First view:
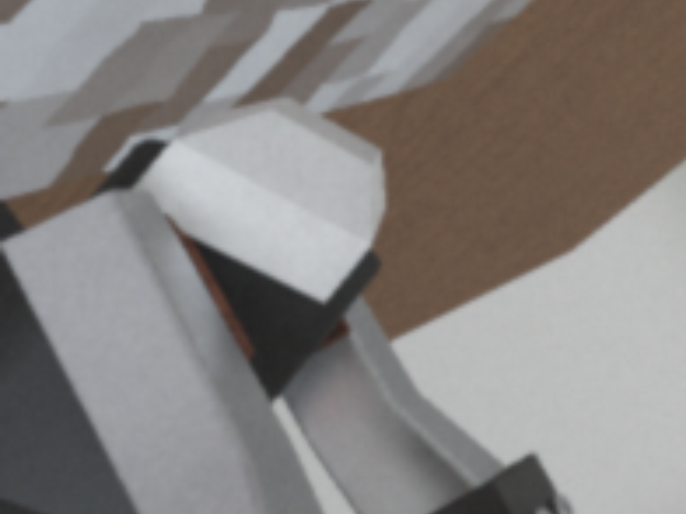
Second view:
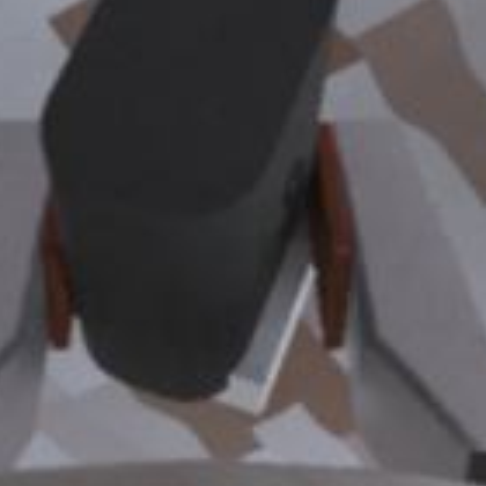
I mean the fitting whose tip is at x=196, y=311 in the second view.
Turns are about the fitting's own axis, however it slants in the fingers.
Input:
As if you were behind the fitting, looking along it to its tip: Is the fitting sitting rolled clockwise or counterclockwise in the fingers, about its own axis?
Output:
Clockwise
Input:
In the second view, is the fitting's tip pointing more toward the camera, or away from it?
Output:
Away
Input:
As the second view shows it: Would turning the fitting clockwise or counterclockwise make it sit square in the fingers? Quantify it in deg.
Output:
21 degrees counterclockwise
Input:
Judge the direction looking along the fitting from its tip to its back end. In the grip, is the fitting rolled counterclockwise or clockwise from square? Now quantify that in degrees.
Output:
21 degrees counterclockwise
